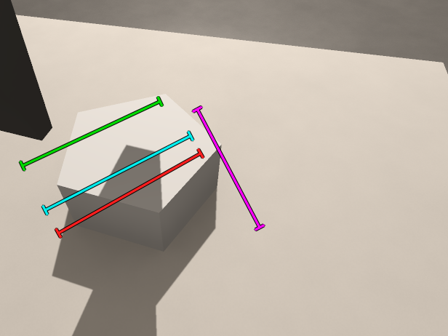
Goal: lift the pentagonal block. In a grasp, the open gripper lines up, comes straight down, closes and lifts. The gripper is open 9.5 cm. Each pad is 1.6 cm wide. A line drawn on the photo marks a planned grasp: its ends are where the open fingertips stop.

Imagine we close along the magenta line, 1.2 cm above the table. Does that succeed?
No
